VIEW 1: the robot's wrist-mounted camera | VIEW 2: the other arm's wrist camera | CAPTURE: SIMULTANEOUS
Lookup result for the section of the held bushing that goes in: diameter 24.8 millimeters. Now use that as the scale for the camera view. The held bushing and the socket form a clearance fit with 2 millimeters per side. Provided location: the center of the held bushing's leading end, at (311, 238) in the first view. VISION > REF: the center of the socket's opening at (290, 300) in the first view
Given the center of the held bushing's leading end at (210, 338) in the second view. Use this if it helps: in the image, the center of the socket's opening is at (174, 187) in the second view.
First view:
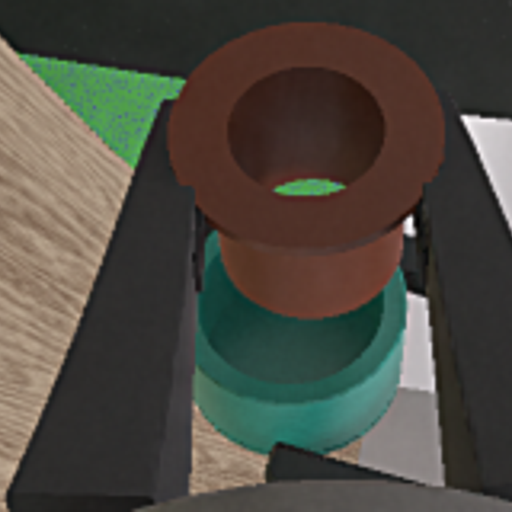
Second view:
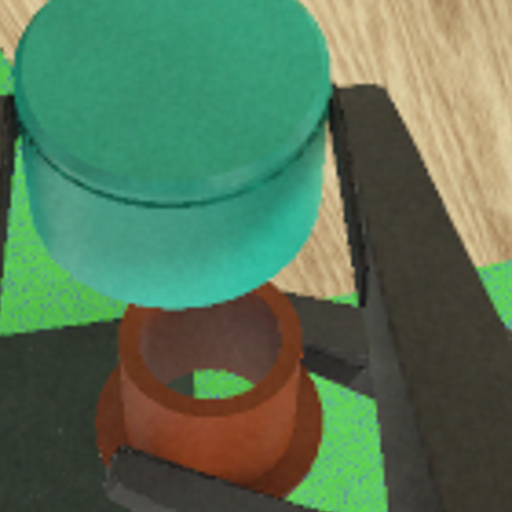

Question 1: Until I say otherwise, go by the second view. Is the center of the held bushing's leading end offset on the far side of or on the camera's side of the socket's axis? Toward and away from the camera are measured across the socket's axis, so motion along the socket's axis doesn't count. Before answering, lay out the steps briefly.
The second view: leading end at (210, 338), socket at (174, 187)
The first view: leading end at (311, 238), socket at (290, 300)
Let g be the gap along the axis, d the offset away from the second view's camera, and s the offset to the right in the second view
s ≈ 4.3 mm
In the second view it looks 20.9 mm out along the axis: 0.59 g - 0.81 d + 0.01 s = 20.9
In the first view it looks 3.3 mm across the axis (right is positive): -0.96 d - 0.28 s = 3.3
Solving: g = 28.9 mm, d = -4.7 mm
So: Camera's side
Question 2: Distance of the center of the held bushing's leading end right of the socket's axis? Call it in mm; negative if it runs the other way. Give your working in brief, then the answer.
Leading end at (210, 338), socket at (174, 187)
Gap along the axis ≈ 29.1 mm
Pushed straight in, it lands at (210, 217)
Its miss has a component of 35.0 px right
Scale that way ≈ 8.23 px/mm
Offset = 35.0 / 8.23 = 4.3 mm
So: 4.3
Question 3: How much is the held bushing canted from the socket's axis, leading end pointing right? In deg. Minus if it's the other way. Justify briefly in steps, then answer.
Leading end at (210, 338)
20 mm back along its center line: (209, 404)
If it were straight, that would be at (210, 406)
The difference has a component of 0.3 px left
At about 6.95 px/mm, that's 0.3 / 6.95 = 0.0 mm
Its rear end leans asin(0.0 / 20) = 0° that way
So: 0
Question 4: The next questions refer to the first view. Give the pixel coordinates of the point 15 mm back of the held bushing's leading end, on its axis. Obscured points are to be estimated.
(308, 180)
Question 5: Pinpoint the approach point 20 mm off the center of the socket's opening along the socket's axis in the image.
(286, 238)
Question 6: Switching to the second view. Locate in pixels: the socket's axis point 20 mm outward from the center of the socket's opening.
(177, 274)
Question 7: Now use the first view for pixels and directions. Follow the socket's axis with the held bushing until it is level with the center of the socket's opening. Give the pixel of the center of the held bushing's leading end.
(314, 330)
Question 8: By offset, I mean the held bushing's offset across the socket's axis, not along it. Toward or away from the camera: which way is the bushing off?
Toward the camera
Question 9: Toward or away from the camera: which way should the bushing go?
Away from the camera
